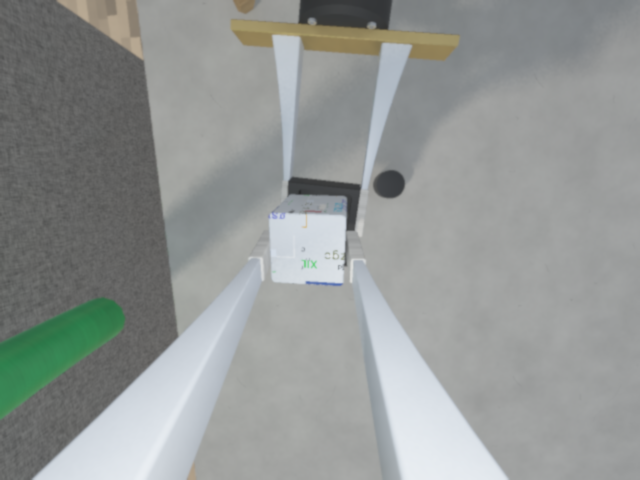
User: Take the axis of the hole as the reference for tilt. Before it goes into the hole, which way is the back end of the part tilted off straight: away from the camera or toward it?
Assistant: The back end is tilted 3° toward the camera.
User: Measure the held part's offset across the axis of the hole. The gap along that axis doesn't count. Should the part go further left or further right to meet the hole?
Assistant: right
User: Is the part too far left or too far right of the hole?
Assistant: left
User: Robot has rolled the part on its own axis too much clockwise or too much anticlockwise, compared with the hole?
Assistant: anticlockwise
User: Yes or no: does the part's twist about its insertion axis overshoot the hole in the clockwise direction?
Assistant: No
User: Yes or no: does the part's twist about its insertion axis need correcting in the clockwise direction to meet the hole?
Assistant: Yes
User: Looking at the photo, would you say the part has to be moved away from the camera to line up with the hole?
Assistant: Yes
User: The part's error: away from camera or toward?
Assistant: Toward the camera.
